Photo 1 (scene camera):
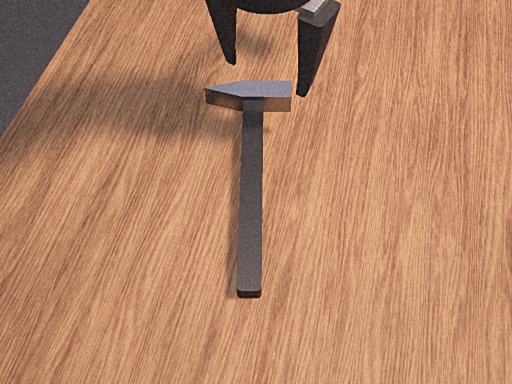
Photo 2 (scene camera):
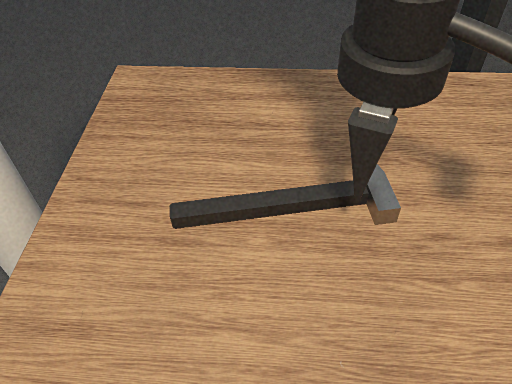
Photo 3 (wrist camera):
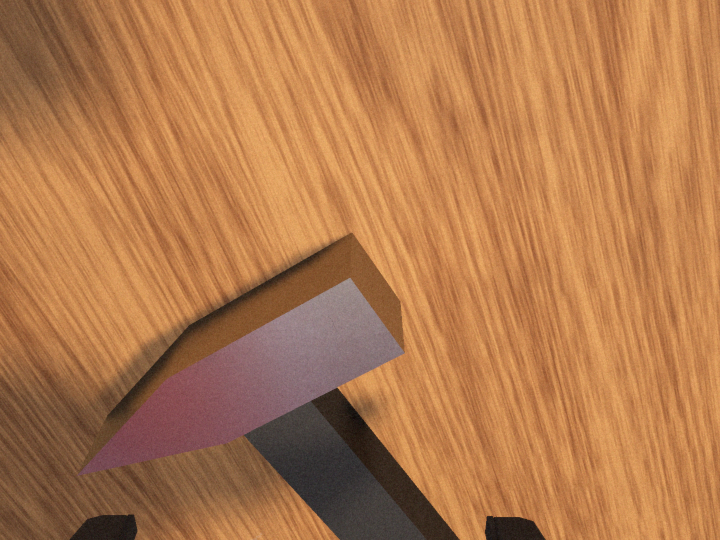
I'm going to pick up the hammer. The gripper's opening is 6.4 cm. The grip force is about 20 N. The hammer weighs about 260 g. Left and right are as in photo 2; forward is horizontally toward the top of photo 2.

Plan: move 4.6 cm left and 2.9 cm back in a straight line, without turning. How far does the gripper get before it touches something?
All the way
